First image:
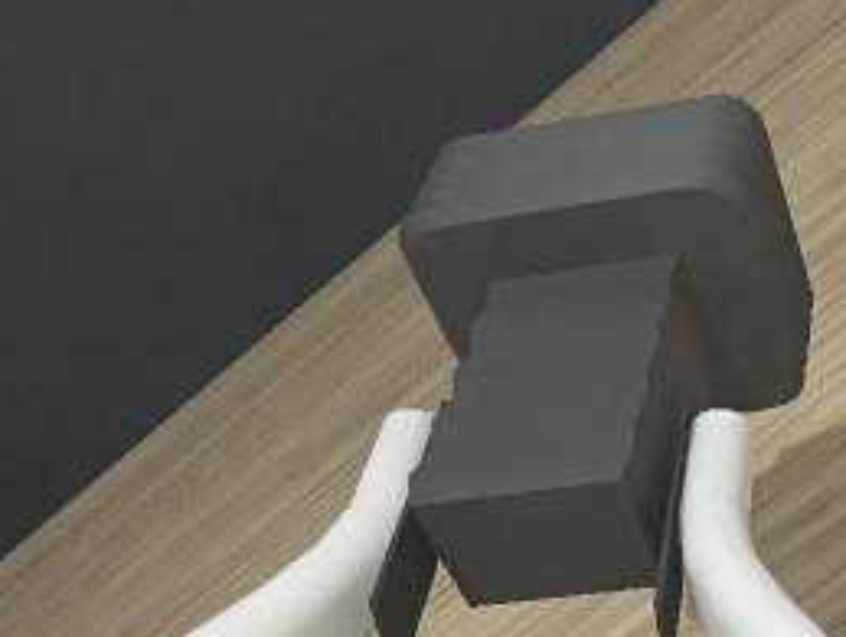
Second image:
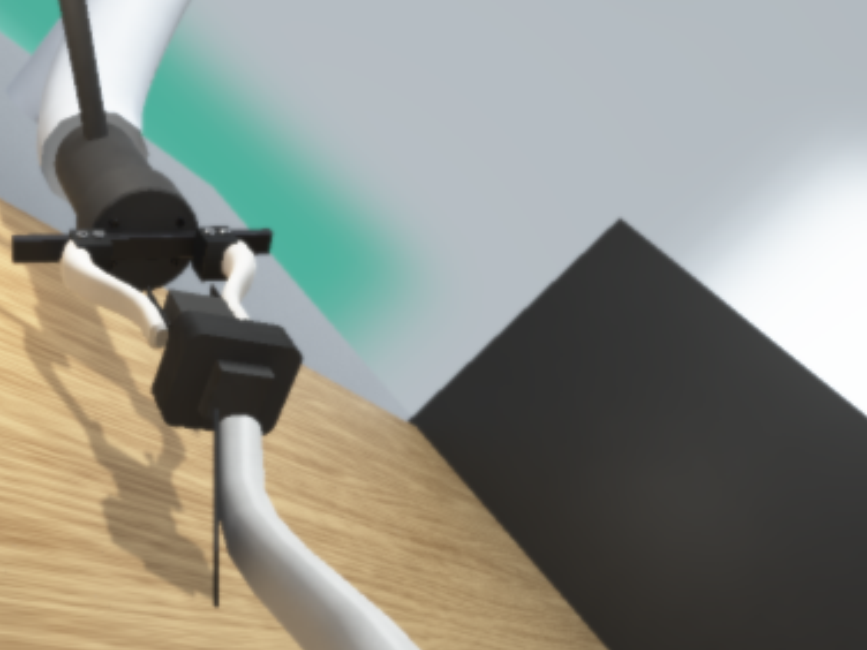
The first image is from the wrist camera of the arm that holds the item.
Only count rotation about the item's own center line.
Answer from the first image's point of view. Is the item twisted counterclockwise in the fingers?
yes
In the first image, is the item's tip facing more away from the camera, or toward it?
away
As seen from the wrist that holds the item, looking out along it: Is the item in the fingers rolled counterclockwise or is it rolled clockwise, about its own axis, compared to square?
counterclockwise
